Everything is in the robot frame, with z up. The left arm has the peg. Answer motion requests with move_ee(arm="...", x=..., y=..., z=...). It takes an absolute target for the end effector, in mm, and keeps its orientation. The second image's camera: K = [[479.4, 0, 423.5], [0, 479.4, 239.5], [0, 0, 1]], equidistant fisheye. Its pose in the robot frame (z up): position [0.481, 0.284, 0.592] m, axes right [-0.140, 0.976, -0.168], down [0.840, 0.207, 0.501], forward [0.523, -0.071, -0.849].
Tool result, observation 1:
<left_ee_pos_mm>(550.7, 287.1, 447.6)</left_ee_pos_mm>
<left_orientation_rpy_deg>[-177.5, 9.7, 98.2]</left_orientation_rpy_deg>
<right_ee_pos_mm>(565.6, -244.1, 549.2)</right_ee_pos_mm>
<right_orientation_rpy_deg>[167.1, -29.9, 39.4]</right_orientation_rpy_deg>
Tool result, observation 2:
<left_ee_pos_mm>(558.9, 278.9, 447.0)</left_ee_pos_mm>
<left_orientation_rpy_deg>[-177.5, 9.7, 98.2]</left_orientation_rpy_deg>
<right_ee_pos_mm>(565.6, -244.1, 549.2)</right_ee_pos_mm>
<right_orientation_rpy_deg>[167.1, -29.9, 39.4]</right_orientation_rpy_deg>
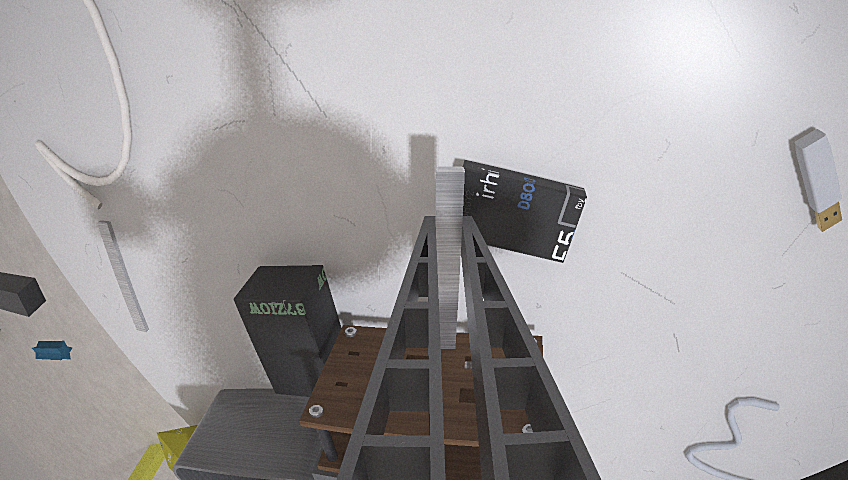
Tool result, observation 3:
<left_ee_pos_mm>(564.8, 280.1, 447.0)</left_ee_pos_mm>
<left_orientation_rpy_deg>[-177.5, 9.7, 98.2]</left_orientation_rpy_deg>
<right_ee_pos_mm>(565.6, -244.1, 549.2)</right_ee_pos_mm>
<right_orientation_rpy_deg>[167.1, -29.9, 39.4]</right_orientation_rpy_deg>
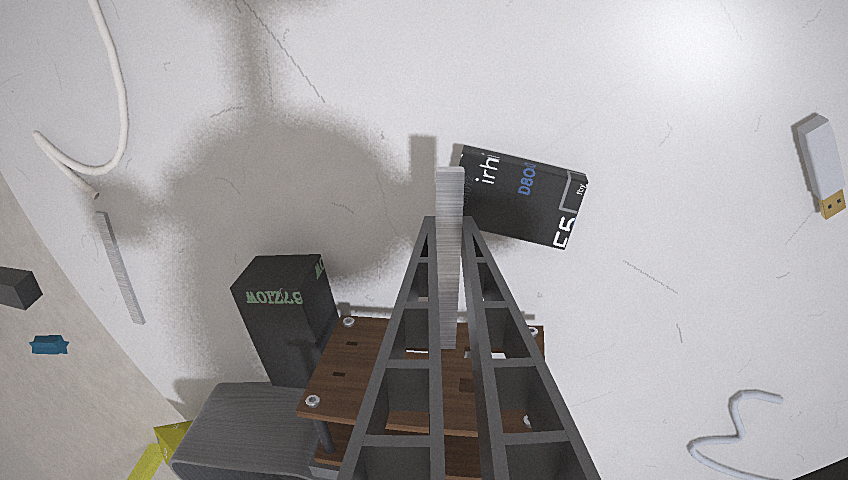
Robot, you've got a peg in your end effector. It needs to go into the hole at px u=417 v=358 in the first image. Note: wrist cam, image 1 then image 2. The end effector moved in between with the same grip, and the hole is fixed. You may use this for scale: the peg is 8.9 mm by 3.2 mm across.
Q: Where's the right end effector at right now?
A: (565.6, -244.1, 549.2)
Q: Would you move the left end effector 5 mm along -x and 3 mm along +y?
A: move_ee(arm="left", x=559.8, y=283.1, z=447.0)
